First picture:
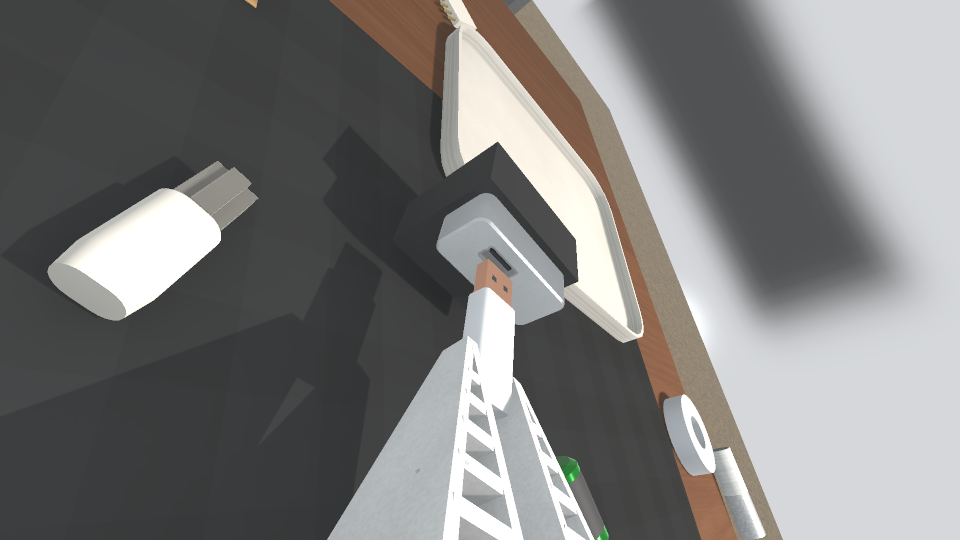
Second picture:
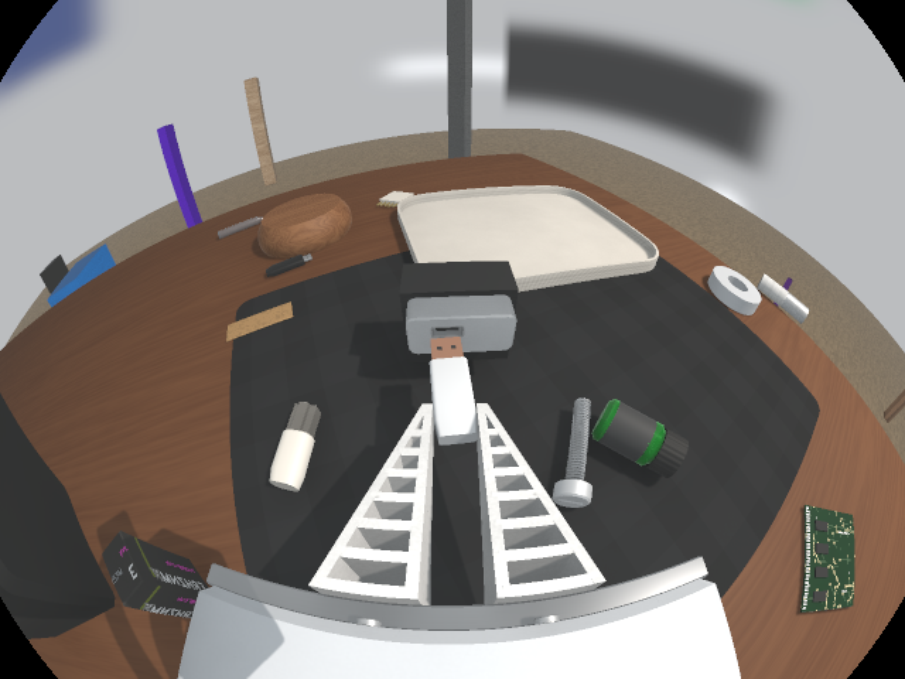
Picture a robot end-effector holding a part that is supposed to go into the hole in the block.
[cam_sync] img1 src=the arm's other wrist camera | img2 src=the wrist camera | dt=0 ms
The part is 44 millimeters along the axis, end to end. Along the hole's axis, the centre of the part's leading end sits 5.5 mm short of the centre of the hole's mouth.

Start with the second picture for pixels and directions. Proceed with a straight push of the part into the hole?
No. Tilt the part's rear end 3° left, pivoting on its tip. Move the part 1.1 mm right. Then slide it straight in.
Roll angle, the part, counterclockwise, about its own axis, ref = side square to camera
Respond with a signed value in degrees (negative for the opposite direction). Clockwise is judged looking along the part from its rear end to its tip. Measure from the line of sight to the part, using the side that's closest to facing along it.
-3
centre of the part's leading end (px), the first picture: (495, 273)
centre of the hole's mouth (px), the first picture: (498, 263)
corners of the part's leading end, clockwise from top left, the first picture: (476, 264), (488, 258), (513, 281), (501, 287)
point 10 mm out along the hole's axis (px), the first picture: (494, 286)
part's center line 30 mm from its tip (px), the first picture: (487, 357)
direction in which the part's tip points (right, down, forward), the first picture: [0.09, -0.71, 0.70]
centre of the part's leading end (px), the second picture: (445, 341)
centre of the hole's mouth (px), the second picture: (447, 332)
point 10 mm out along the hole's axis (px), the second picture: (448, 349)
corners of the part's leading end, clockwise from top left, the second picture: (430, 338), (460, 336), (460, 343), (430, 346)
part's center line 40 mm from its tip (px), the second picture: (456, 429)
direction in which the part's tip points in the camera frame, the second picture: [-0.10, -0.71, 0.70]
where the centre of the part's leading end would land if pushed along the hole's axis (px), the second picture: (444, 331)
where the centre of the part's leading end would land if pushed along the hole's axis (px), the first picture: (496, 261)
